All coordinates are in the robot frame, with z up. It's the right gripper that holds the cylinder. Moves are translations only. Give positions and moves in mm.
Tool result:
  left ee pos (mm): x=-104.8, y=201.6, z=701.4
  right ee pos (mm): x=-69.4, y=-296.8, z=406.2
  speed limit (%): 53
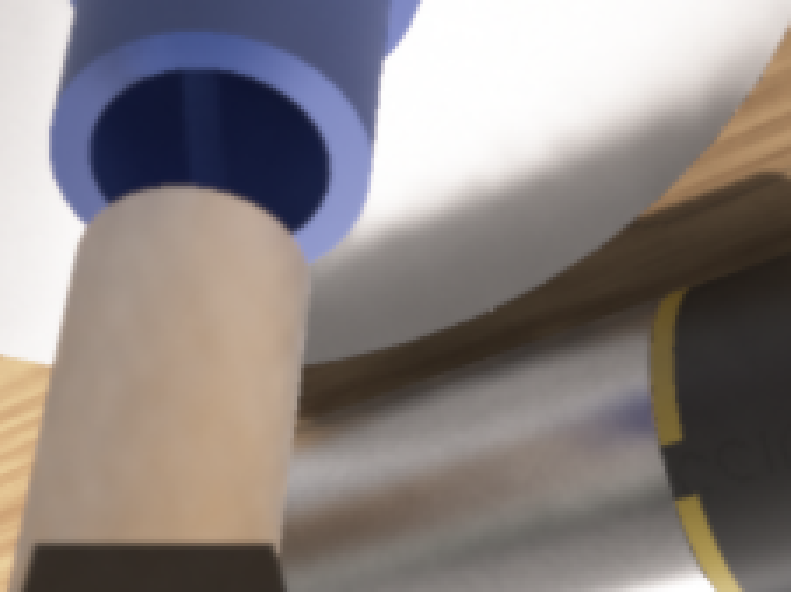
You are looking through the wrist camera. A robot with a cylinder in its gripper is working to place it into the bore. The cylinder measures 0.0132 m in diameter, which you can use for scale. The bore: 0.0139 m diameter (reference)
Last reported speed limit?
53%
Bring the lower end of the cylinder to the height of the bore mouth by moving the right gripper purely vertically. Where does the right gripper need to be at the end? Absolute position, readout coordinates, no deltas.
x=-69.4, y=-296.8, z=399.1
